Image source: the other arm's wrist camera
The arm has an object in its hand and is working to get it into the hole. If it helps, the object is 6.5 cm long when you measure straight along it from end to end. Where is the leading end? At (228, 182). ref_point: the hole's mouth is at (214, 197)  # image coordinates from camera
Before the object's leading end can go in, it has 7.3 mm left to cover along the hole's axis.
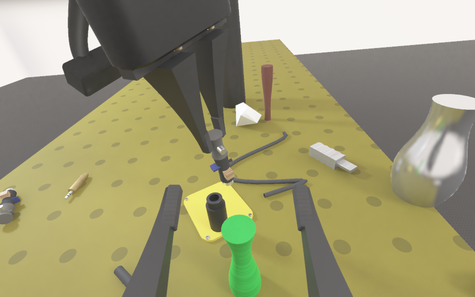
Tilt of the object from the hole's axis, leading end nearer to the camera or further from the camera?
further
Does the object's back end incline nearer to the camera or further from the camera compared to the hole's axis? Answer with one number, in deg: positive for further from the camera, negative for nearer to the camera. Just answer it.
-8
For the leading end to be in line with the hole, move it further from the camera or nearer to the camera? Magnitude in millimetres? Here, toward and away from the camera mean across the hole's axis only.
nearer, 10.8 mm
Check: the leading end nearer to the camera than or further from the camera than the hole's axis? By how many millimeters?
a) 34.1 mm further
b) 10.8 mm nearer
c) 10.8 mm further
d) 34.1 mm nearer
c
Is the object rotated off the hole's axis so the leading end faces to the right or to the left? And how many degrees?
right, 7°
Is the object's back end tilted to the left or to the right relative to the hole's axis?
left
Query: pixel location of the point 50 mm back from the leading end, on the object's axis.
(217, 147)
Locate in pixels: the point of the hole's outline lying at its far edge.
(213, 194)
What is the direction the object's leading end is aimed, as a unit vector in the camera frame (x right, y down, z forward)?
[0.17, 0.73, 0.67]
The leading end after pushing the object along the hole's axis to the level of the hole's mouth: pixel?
(229, 187)
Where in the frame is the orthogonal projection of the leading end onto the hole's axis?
(213, 192)
